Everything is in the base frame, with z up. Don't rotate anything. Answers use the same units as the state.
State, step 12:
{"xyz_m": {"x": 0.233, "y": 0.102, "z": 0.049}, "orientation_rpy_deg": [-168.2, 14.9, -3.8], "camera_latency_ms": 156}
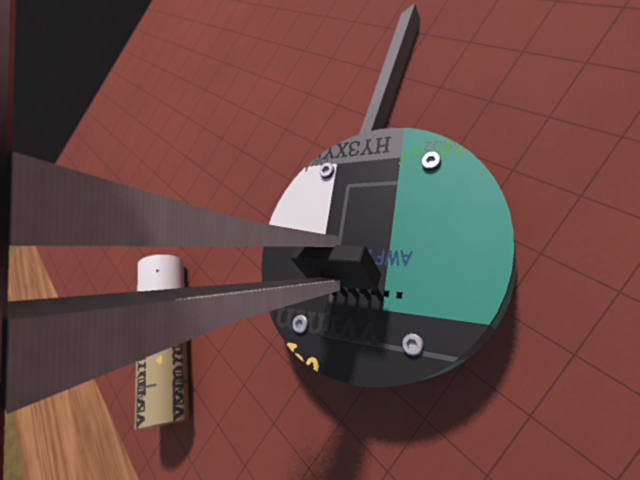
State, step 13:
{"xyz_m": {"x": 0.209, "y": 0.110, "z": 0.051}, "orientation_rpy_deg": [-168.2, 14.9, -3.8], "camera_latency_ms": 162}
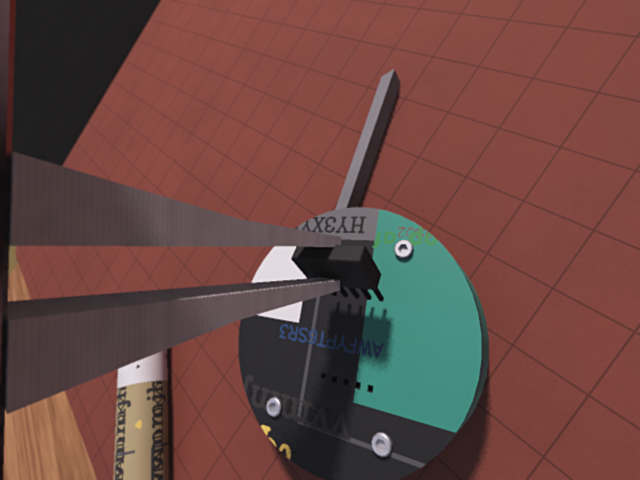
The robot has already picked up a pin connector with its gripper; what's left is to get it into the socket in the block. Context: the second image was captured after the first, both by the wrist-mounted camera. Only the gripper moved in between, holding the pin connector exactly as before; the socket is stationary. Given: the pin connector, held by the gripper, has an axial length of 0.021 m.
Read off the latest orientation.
[-168.2, 14.9, -3.8]
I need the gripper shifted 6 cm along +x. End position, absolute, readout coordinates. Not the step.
{"x": 0.269, "y": 0.110, "z": 0.051}
